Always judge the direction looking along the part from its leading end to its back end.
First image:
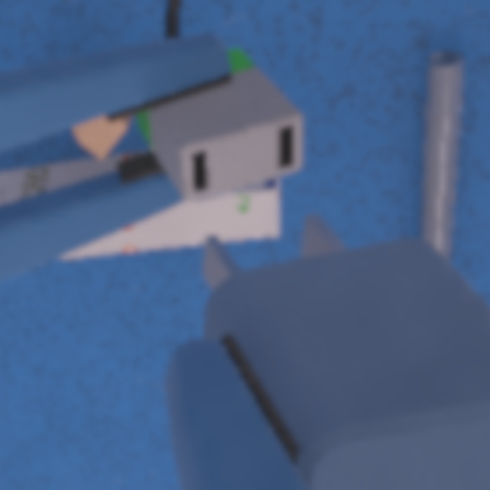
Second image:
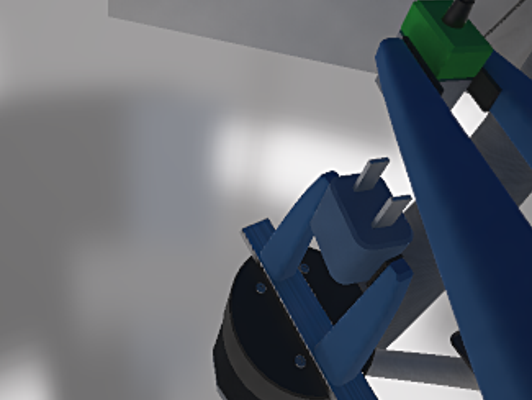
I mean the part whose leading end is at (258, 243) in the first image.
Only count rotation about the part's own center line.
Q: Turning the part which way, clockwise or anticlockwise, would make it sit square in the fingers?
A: anticlockwise
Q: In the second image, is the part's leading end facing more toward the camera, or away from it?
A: toward
